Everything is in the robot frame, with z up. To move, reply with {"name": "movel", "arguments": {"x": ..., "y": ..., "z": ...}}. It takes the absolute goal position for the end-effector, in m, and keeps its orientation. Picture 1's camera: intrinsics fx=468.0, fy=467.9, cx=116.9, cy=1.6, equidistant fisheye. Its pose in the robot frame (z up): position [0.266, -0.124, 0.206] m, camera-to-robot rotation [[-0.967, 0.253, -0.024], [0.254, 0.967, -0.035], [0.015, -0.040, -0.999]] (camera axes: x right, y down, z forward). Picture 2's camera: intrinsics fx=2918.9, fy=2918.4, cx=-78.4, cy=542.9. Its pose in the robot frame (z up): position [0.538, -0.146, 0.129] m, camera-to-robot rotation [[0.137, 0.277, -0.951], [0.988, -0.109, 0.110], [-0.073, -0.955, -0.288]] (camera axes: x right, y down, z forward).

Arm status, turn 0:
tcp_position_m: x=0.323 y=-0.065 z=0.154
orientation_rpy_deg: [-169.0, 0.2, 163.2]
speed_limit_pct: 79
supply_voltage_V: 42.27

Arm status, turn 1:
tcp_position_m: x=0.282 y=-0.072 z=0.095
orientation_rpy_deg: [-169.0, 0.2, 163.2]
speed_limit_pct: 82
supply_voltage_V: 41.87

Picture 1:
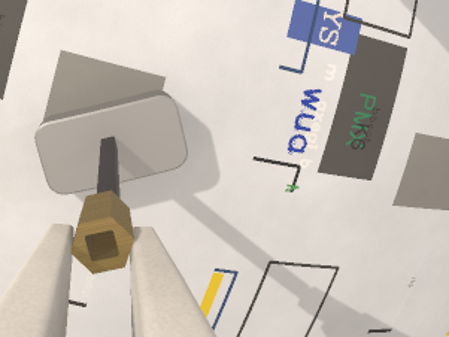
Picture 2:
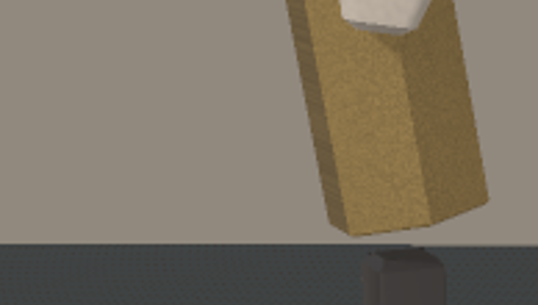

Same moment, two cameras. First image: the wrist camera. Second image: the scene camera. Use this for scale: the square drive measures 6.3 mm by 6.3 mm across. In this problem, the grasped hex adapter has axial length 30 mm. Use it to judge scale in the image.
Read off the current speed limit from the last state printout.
82%
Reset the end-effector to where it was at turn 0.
{"name": "movel", "arguments": {"x": 0.323, "y": -0.065, "z": 0.154}}
